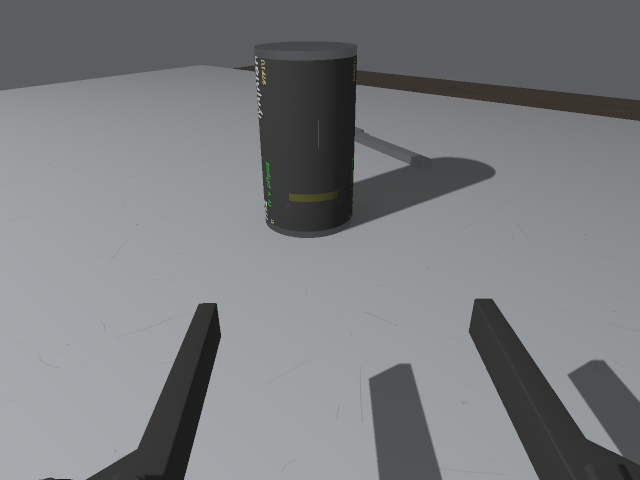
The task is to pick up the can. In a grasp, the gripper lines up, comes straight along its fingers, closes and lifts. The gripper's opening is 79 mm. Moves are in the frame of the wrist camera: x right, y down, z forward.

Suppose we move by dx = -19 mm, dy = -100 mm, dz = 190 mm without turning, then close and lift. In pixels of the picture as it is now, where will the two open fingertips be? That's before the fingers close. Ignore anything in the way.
[250, 136] and [359, 135]

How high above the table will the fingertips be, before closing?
60 mm

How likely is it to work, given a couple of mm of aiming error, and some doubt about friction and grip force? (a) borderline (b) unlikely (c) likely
c

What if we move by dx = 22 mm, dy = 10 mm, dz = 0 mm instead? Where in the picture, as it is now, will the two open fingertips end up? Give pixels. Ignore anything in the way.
[289, 351] and [541, 346]

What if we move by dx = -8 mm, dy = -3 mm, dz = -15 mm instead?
[180, 317] and [461, 312]

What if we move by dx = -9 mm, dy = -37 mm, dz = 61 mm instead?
[228, 213] and [406, 211]

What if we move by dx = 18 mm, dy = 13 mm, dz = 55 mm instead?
[288, 328] and [470, 324]

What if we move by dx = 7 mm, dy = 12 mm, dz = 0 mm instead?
[240, 358] and [492, 353]

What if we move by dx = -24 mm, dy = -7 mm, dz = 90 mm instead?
[209, 276] and [365, 273]
